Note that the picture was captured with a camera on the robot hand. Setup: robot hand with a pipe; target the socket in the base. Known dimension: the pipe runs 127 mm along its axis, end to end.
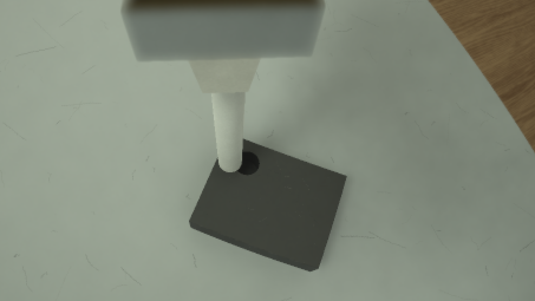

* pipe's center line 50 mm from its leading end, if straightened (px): [234, 125]
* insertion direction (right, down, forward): [-0.10, 0.58, 0.81]
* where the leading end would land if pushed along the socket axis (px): [229, 165]
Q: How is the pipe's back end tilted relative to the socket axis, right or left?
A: left
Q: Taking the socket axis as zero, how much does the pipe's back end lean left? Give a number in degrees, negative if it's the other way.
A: +3
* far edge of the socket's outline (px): [248, 151]
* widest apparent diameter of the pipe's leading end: 23 px
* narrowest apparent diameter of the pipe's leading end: 22 px
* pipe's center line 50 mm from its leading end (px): [229, 126]
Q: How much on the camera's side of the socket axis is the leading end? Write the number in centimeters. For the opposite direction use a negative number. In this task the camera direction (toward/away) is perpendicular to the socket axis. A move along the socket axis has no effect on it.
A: +0.33
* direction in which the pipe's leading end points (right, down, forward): [-0.05, 0.57, 0.82]
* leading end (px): [230, 161]
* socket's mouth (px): [246, 163]
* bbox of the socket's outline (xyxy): [234, 151, 259, 175]
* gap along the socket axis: 0.75 cm
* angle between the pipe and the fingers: 0 degrees
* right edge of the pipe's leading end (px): [241, 163]
